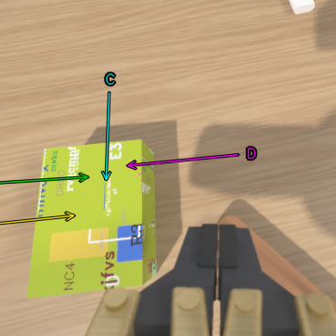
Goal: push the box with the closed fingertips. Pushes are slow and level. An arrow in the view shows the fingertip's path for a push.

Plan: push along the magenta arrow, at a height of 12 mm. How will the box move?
It slides, and turns counterclockwise by about 25° (seen from above).
